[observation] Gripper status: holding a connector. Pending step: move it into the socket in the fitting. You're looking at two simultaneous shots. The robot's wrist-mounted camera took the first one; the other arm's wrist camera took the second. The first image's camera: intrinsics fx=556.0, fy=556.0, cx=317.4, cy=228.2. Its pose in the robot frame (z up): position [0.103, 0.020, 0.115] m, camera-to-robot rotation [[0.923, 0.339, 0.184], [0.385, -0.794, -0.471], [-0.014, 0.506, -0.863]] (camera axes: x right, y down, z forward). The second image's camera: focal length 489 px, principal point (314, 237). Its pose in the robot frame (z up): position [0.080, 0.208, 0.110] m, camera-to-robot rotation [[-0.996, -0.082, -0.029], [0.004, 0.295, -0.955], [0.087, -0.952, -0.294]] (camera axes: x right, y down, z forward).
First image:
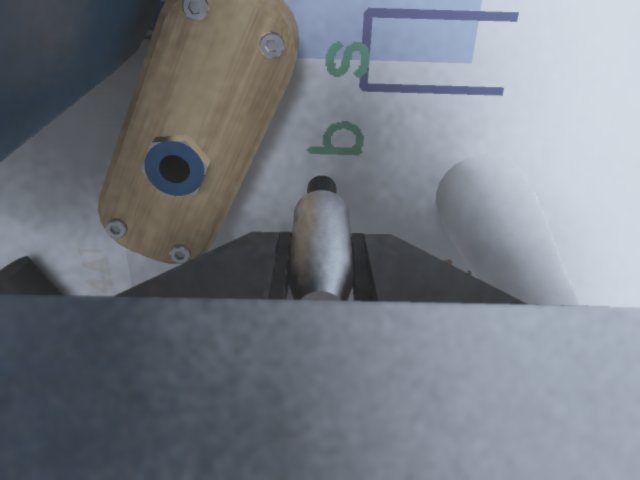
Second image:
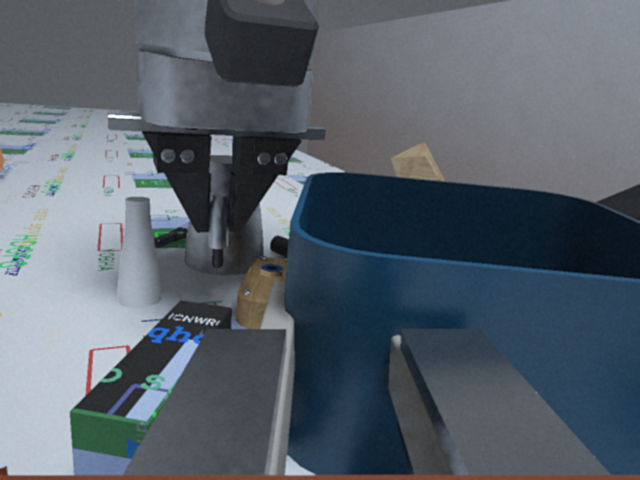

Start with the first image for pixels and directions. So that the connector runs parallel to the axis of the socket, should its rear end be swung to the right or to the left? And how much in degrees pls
0 degrees
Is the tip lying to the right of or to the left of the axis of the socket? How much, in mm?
Right, 27.5 mm
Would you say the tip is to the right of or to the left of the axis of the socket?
Right
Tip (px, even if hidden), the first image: (321, 186)
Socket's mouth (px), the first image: (174, 169)
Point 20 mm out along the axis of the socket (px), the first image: (144, 221)
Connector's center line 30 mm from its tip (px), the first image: (320, 280)
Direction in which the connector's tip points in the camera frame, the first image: [0.01, -0.51, 0.86]
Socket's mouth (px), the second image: (272, 267)
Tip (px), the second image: (217, 266)
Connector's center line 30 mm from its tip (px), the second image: (219, 208)
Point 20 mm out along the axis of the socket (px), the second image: (274, 231)
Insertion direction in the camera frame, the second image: [-0.09, 0.95, 0.29]
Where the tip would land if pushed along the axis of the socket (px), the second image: (217, 269)
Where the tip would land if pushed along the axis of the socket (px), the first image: (321, 182)
